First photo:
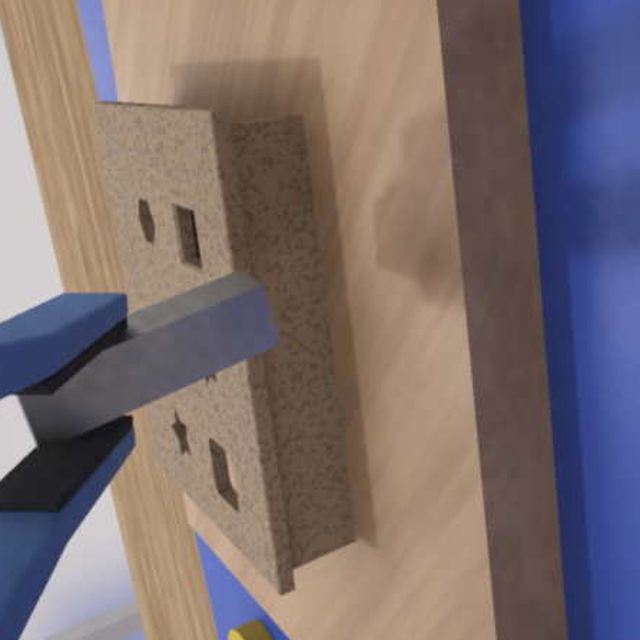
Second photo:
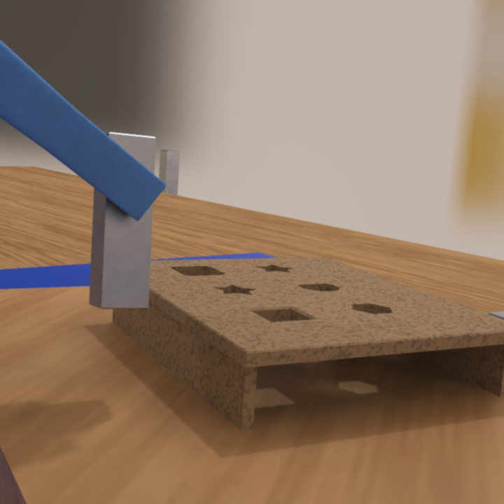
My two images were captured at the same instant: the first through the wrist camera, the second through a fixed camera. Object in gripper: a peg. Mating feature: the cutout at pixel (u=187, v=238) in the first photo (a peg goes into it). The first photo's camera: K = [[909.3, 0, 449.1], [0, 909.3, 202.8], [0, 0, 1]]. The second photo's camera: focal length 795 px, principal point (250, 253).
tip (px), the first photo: (261, 305)
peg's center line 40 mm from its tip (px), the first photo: (39, 399)
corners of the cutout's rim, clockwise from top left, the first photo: (172, 205), (193, 212), (202, 271), (181, 261)
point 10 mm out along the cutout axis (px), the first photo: (142, 247)
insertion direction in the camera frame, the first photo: [0.81, -0.19, 0.55]
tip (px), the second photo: (118, 307)
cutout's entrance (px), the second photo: (282, 313)
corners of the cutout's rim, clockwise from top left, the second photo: (249, 308), (291, 306), (316, 318), (272, 321)
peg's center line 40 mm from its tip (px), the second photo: (125, 149)
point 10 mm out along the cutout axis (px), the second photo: (285, 277)
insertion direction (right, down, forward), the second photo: [-0.07, 0.98, 0.17]
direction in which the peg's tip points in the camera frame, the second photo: [-0.04, 1.00, 0.00]
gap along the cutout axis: 2 mm
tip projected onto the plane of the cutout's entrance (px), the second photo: (117, 316)
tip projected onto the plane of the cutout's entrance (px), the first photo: (273, 302)
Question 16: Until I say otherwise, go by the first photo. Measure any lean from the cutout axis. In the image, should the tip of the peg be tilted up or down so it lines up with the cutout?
down
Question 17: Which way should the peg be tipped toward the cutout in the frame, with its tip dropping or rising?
dropping
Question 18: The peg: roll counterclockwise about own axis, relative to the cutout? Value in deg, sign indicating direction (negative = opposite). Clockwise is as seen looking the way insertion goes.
-2
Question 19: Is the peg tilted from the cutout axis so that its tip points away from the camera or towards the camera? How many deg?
towards, 5°
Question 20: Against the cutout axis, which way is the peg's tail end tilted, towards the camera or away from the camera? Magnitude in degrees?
away, 5°
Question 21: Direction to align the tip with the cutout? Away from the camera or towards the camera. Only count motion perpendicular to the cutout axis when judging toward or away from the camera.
away
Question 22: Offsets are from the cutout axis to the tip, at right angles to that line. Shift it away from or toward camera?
Away
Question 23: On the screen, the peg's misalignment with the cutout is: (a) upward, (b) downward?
(b) downward
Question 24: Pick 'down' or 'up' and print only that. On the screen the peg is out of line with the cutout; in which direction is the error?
down
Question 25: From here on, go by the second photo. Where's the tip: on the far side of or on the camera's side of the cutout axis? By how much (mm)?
camera's side, 13 mm
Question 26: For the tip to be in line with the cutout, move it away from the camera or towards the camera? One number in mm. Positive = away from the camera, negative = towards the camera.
+13
